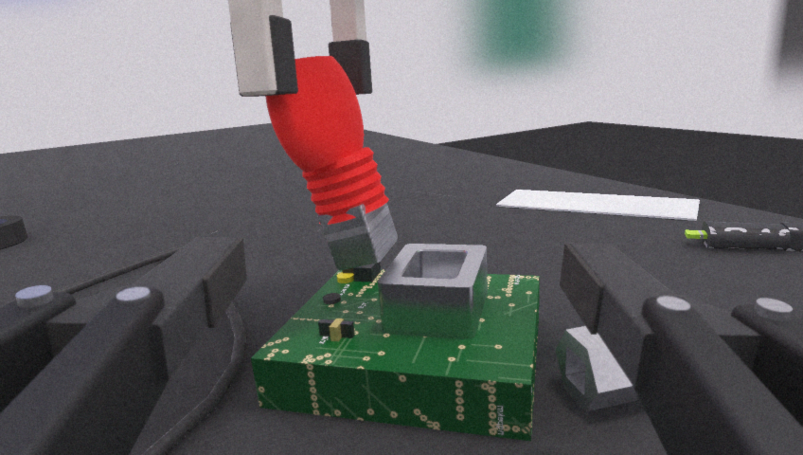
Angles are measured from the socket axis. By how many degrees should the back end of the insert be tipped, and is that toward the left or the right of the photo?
13°, toward the right.
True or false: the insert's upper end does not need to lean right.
false
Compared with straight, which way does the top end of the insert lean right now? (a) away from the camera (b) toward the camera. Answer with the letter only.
a
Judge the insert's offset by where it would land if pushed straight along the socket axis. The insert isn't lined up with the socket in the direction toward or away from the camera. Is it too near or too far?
Too far
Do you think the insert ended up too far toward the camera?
No
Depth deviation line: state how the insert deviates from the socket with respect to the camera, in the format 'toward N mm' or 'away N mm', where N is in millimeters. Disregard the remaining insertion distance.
away 6 mm
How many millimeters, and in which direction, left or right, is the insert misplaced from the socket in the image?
21 mm, left
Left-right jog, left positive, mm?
-21 mm
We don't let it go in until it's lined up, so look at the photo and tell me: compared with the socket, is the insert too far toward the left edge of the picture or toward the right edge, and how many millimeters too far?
Toward the left edge, 21 mm
